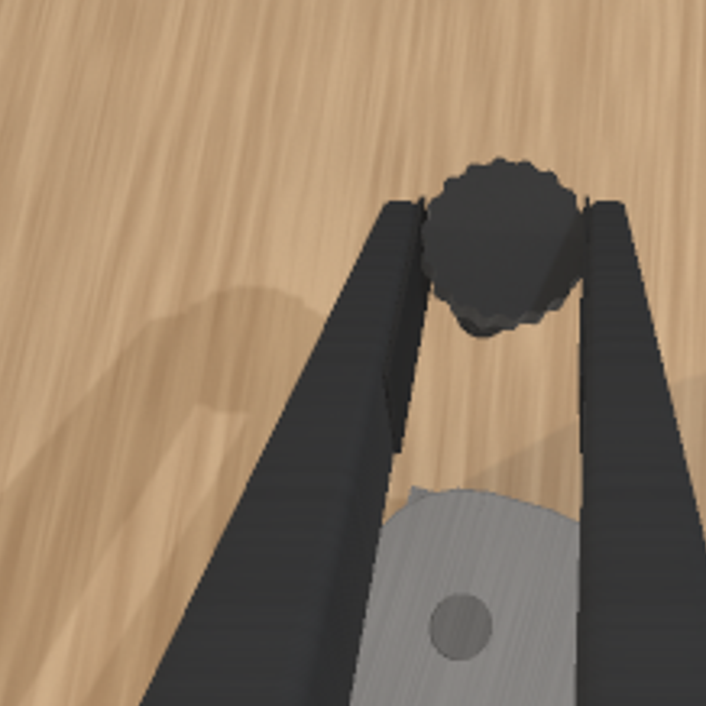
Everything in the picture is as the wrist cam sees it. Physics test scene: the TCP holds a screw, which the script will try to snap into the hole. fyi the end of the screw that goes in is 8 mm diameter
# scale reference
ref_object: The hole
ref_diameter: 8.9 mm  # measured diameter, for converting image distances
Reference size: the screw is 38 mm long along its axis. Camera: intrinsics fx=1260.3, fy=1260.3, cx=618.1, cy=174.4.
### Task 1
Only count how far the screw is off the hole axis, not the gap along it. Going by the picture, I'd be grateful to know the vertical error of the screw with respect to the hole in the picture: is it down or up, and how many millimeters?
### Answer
Up, 42.0 mm
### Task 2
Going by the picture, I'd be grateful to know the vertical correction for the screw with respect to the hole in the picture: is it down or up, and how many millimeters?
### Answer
Down, 42.0 mm
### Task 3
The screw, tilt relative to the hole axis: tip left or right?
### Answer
left
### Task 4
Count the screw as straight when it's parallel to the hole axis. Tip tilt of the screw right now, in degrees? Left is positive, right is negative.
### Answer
+10°
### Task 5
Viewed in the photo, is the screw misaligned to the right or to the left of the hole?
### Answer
Right
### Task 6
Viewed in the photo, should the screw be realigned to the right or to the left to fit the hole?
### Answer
Left
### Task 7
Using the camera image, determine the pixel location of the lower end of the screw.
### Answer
[482, 312]
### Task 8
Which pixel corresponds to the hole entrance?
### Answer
[460, 626]
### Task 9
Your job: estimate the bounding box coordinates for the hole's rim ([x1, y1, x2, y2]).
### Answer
[428, 593, 492, 660]
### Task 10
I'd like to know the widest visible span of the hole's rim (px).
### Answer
68 px
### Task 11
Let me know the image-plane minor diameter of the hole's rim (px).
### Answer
63 px
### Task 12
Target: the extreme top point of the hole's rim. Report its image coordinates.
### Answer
[461, 593]
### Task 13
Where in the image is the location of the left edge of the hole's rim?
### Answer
[428, 626]
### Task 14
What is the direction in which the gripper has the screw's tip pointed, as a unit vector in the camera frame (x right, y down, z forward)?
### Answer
[-0.17, 0.33, 0.93]
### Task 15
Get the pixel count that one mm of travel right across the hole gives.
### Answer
7.2
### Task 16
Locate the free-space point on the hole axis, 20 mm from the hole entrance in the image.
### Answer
[441, 628]
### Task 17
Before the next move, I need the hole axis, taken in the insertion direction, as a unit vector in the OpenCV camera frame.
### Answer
[0.00, 0.33, 0.94]
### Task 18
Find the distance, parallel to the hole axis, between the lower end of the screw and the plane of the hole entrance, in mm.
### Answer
Hard to tell when looking along the axis: about 0 to 17 mm. A look from the side would settle it.
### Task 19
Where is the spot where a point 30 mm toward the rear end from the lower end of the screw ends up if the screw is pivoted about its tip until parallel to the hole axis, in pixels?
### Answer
[457, 255]
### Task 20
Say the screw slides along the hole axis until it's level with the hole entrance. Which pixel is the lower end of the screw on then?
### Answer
[490, 329]
